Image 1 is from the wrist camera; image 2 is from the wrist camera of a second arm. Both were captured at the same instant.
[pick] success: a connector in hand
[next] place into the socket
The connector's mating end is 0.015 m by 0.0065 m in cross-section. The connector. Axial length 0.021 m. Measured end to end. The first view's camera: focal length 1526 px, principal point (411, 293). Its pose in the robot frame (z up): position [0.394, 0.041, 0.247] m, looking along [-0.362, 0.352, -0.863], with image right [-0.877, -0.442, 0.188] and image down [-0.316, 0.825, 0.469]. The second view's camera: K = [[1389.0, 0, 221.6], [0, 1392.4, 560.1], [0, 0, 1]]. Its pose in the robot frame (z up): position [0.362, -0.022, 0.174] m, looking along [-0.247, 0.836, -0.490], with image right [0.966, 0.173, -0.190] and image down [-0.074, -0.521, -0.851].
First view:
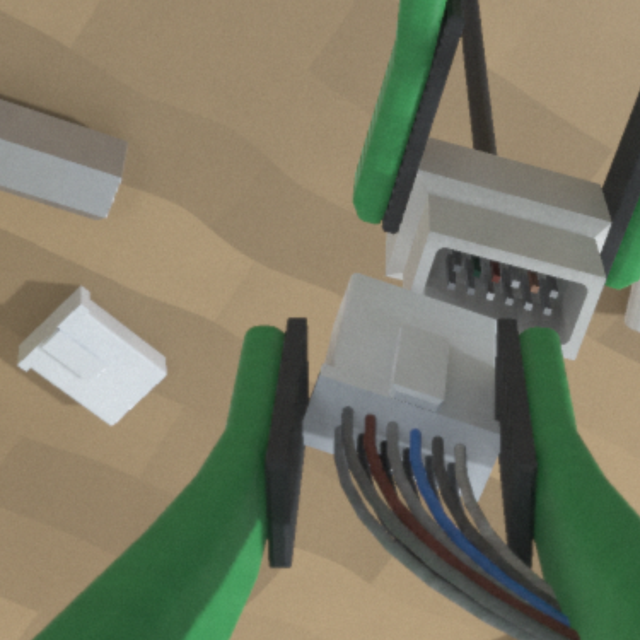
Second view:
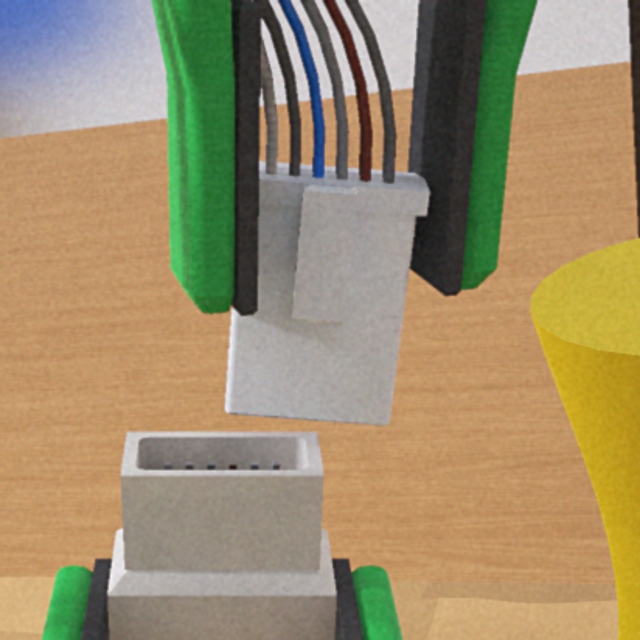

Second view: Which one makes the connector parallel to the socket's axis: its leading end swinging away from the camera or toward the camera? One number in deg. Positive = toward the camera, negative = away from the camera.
-1.6

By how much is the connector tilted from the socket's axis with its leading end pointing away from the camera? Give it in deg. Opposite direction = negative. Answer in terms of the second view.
-1.6

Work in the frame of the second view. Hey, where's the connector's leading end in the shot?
(306, 408)

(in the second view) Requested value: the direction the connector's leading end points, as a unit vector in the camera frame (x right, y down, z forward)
[-0.06, 0.88, 0.47]

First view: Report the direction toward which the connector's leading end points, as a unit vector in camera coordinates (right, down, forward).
[0.07, -0.44, 0.89]

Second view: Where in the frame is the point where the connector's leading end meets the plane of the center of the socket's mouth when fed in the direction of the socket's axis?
(305, 436)

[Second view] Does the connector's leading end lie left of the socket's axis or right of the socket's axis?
right

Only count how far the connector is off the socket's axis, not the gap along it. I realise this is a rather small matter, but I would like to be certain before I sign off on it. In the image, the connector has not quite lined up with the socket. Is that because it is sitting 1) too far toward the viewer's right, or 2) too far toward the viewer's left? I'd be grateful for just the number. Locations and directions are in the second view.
1

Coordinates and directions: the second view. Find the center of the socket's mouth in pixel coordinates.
(222, 453)

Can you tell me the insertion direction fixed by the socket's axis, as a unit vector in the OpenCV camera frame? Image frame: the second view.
[0.00, 0.87, 0.49]

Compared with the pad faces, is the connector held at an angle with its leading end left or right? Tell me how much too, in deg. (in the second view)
3.9° left

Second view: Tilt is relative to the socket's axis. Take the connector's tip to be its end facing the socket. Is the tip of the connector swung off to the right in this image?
No.

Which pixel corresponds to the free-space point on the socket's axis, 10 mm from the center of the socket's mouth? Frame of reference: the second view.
(222, 349)

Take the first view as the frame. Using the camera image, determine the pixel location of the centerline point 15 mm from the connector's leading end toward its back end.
(405, 401)

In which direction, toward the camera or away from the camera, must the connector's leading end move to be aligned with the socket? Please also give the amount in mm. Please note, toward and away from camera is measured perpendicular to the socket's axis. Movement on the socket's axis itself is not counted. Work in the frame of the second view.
4.0 mm toward

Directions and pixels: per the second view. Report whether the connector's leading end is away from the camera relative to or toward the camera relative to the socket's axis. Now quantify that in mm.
4.0 mm away

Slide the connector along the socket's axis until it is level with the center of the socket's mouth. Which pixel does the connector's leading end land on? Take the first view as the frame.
(416, 309)

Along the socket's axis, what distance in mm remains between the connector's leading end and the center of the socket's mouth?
2.8 mm

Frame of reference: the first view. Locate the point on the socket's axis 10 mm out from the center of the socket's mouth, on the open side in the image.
(509, 344)

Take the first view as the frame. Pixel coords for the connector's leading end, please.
(416, 323)

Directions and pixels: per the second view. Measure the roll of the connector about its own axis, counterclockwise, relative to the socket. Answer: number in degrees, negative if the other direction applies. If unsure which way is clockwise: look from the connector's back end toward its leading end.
-2.7

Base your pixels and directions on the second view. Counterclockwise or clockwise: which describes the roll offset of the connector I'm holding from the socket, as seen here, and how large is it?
Clockwise, 2.7°.

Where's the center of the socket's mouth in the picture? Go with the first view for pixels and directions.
(503, 297)

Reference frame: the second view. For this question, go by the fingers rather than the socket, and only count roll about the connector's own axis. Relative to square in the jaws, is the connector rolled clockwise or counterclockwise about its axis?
clockwise

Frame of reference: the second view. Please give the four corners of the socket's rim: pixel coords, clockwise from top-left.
(139, 437), (305, 437), (309, 469), (134, 469)

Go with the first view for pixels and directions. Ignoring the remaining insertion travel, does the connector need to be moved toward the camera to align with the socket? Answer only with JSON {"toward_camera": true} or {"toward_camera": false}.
{"toward_camera": true}
